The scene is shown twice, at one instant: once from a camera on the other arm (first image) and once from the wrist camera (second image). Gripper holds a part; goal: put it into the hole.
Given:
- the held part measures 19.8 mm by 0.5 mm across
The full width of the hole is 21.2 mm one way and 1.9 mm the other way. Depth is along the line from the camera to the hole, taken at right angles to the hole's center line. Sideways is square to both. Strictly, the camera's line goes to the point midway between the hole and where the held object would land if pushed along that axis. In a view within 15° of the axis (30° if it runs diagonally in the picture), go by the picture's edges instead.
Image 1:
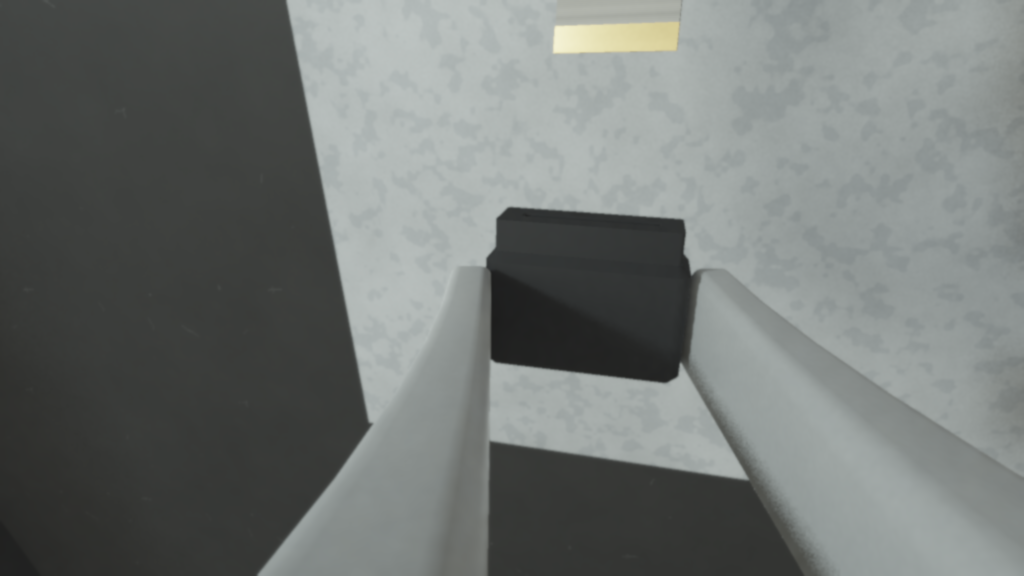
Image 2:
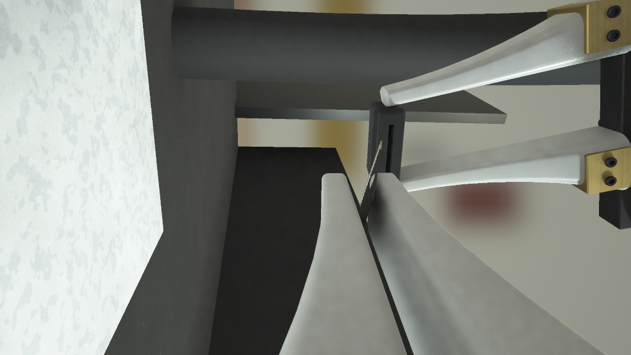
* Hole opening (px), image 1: (591, 219)
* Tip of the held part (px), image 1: (612, 51)
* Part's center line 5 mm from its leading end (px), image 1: (615, 17)
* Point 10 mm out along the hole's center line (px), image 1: (595, 154)
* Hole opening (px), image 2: (389, 151)
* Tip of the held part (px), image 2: (372, 168)
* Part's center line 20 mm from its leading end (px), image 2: (368, 190)
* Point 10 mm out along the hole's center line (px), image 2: (393, 158)
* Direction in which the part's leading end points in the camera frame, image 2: [0.19, -0.33, 0.92]
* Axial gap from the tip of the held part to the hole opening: 24.7 mm
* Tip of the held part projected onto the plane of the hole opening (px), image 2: (366, 148)
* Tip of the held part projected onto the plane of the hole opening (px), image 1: (601, 207)
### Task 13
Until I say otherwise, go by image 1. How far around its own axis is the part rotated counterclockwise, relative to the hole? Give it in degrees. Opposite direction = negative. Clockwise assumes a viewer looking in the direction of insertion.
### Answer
-14
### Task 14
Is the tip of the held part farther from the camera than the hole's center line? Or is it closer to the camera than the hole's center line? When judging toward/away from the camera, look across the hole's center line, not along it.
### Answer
Farther
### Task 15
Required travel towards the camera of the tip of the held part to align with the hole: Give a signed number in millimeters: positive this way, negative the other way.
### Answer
9.0
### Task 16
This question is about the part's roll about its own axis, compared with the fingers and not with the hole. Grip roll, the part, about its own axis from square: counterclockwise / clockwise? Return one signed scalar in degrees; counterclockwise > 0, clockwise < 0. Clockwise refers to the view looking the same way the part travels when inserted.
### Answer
-14
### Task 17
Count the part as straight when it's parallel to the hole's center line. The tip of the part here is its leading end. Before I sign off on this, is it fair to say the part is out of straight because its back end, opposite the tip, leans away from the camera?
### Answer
Yes
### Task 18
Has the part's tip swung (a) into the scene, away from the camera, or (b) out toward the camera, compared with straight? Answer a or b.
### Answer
b
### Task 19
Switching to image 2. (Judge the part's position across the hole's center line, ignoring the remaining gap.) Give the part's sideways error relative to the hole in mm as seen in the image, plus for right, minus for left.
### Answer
-7.9 mm
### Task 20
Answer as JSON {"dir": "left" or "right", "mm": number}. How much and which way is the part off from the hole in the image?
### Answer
{"dir": "left", "mm": 7.9}
